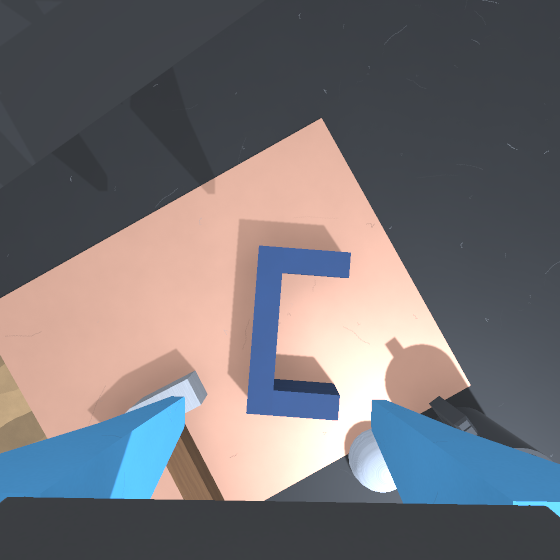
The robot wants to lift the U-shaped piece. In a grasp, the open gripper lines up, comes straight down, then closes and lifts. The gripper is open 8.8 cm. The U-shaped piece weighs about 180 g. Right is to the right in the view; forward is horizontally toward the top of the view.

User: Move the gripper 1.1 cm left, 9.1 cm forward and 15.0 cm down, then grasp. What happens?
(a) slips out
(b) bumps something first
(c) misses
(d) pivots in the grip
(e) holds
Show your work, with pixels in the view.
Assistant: Open fingertips: (220, 247) and (313, 249)
Their height above the table: 1.7 cm
Way in: a finger hits the U-shaped piece at (315, 249).
Answer: b
